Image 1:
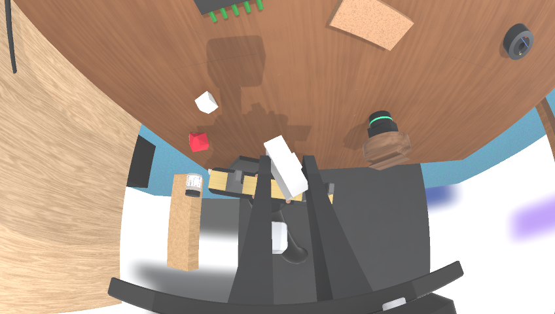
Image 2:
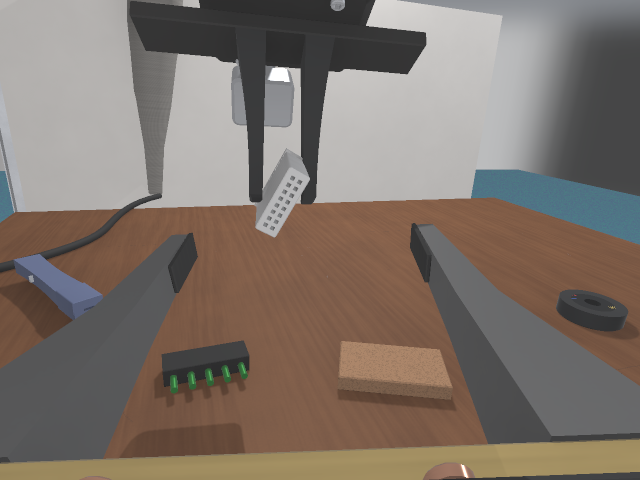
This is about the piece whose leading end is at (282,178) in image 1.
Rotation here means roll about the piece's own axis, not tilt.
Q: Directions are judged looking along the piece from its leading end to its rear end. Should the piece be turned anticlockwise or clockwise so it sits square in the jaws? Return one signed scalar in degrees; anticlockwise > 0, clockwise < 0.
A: 27
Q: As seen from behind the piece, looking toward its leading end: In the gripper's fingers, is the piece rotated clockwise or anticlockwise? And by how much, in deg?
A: Anticlockwise, 27°
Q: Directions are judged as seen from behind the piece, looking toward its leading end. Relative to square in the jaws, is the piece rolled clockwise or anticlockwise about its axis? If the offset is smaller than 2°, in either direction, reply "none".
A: Anticlockwise
